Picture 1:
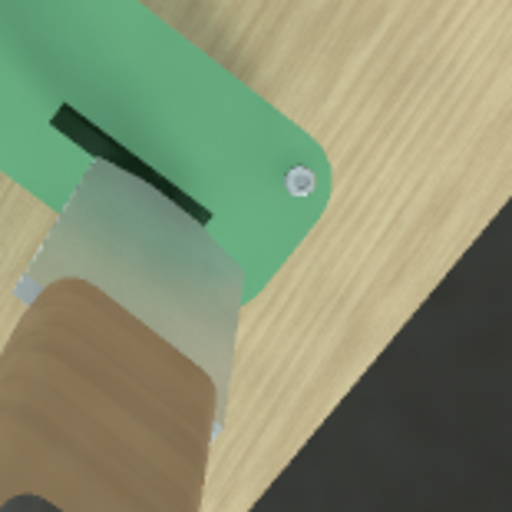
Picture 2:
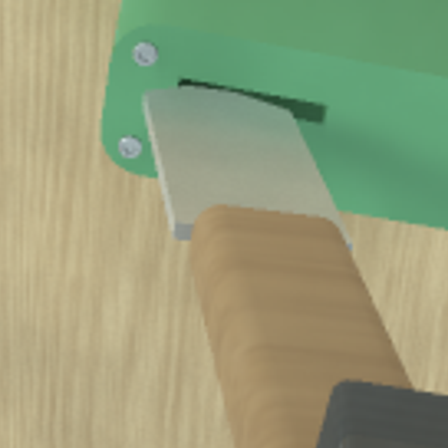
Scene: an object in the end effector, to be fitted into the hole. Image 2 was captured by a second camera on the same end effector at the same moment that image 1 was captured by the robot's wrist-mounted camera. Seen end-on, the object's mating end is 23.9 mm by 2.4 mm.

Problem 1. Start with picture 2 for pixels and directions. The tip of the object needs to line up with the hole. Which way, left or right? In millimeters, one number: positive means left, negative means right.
-6.8
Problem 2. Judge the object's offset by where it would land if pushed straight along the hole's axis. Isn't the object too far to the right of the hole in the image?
No
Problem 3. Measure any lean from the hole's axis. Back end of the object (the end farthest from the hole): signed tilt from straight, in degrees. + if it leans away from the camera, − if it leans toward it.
-8°
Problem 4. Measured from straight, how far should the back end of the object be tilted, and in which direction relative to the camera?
8°, away from the camera
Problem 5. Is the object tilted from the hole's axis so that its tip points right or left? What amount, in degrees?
8 deg left
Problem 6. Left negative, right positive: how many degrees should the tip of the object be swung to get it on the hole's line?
8°
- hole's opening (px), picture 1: [131, 169]
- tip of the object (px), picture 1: [170, 206]
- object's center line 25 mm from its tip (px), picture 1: [153, 256]
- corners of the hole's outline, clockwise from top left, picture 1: [64, 101], [214, 214], [197, 235], [48, 123]
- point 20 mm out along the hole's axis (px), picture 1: [145, 196]
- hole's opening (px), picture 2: [252, 101]
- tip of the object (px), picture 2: [211, 92]
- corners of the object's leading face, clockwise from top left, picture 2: [188, 85], [235, 92], [234, 99], [187, 92]
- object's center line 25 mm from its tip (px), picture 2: [229, 144]
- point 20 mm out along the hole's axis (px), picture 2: [251, 158]
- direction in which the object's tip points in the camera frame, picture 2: [-0.15, -0.49, 0.86]
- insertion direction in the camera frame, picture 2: [0.00, -0.60, 0.80]
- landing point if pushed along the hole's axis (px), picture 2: [211, 89]
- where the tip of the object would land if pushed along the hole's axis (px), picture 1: [169, 204]
